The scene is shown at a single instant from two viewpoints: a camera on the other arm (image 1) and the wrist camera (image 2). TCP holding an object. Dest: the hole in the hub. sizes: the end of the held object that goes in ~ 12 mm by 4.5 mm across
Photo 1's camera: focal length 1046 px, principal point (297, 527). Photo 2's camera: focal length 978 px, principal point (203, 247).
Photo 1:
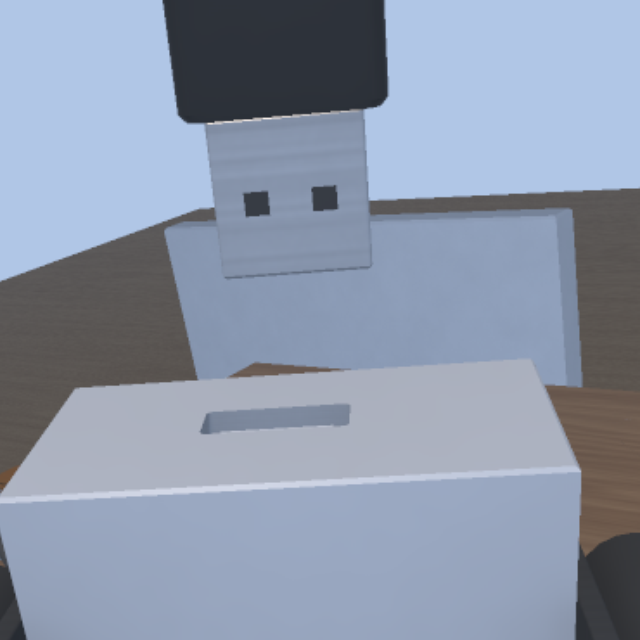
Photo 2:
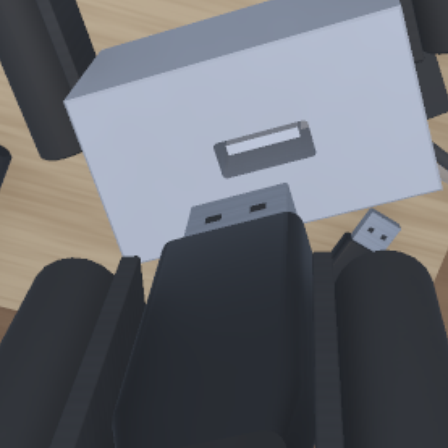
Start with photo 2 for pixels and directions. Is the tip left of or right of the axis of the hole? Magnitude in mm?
1.6 mm left

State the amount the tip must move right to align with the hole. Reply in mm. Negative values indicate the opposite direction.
1.6
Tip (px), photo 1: (298, 267)
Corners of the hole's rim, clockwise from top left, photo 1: (207, 412), (350, 403), (349, 425), (198, 434)

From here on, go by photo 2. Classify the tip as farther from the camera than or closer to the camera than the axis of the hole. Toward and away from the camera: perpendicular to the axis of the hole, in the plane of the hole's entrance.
Farther

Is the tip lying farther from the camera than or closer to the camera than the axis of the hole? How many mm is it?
3.5 mm farther
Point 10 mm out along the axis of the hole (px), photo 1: (263, 302)
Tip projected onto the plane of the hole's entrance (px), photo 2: (249, 173)
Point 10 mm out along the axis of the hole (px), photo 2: (261, 178)
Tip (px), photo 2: (244, 210)
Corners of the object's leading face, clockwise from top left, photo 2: (190, 206), (287, 181), (297, 215), (202, 239)
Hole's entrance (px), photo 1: (275, 418)
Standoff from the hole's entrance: 12.0 mm
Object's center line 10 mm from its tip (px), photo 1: (287, 138)

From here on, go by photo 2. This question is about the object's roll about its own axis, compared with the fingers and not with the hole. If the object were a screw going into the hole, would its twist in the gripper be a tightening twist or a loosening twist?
It would be a loosening twist of 14 degrees.

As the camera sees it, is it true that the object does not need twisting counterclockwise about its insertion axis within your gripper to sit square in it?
Yes

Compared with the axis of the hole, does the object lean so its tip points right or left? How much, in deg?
0°

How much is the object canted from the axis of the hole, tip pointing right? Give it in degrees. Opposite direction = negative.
0
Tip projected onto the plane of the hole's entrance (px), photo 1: (310, 405)
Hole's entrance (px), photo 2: (264, 149)
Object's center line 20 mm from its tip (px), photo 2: (233, 290)

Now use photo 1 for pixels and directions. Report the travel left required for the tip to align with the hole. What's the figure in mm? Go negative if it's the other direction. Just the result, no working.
3.1

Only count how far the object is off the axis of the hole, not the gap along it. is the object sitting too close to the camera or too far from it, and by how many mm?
too far from the camera, 2.4 mm

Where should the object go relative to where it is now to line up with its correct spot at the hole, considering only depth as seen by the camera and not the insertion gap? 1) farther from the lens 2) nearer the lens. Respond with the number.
2
